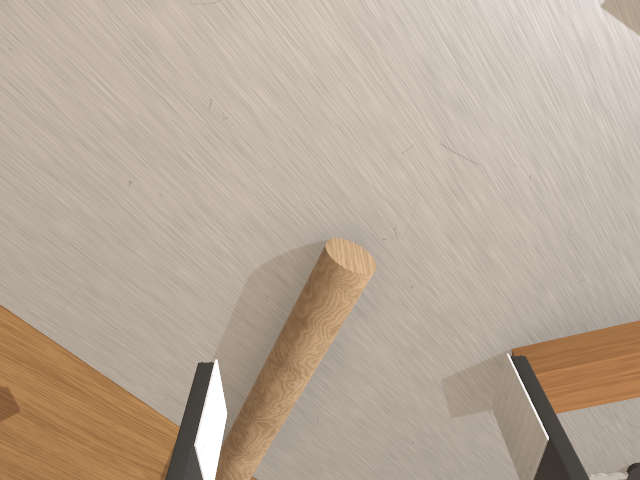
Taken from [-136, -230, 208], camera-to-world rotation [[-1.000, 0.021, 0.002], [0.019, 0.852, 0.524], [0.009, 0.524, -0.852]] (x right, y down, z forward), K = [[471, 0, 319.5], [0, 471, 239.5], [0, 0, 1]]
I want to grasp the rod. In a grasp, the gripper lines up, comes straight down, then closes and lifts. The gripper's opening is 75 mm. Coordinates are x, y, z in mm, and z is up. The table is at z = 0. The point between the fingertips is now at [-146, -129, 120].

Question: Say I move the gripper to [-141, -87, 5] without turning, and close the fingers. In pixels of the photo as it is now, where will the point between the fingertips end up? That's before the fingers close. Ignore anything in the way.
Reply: [330, 267]

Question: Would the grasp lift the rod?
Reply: Yes

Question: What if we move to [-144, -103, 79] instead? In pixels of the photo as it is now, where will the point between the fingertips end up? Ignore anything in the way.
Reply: [345, 344]

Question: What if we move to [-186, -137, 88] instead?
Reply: [478, 286]

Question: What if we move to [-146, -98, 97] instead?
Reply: [352, 392]

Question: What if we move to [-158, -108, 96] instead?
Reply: [389, 370]

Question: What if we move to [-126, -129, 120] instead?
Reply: [288, 386]

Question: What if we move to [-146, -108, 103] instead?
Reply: [354, 388]

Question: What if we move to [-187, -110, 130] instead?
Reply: [512, 455]

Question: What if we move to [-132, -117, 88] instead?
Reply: [310, 334]
